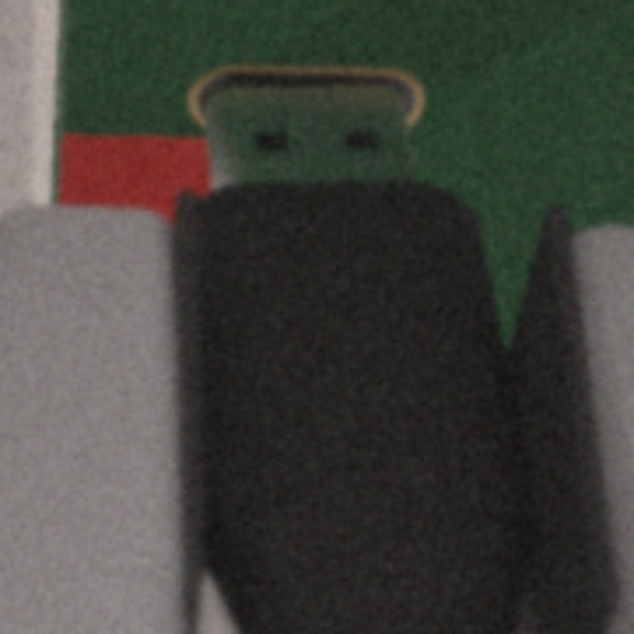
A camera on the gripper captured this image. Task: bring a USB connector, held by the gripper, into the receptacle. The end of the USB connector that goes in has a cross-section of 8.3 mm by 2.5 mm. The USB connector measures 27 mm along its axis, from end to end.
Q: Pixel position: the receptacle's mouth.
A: [306, 101]

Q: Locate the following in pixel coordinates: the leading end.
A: [304, 104]

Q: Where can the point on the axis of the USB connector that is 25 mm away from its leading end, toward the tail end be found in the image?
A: [375, 610]

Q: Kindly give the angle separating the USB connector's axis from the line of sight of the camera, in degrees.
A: 46°

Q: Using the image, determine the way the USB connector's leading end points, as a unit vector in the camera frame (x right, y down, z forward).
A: [-0.05, -0.81, 0.58]

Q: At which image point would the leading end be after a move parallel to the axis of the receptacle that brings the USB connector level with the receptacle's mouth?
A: [303, 99]

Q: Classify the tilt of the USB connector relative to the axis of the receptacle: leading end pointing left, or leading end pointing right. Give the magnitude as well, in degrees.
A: Left, 2°

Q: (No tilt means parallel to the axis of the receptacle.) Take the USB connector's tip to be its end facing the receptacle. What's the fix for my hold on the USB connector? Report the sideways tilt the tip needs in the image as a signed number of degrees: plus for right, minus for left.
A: 2°

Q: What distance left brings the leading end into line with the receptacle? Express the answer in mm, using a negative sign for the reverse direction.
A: -0.1

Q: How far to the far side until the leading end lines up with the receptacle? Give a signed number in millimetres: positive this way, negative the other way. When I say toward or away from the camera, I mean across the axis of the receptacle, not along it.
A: 0.2

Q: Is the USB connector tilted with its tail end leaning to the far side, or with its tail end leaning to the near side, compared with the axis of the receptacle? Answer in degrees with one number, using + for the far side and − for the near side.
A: 1

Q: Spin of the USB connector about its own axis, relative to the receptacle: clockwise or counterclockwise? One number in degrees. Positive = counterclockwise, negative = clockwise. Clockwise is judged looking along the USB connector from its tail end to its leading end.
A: 0

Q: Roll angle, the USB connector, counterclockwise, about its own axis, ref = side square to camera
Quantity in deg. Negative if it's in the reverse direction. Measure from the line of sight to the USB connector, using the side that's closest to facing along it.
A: -12

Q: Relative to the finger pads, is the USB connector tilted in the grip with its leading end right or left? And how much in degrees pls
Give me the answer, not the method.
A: Left, 4°
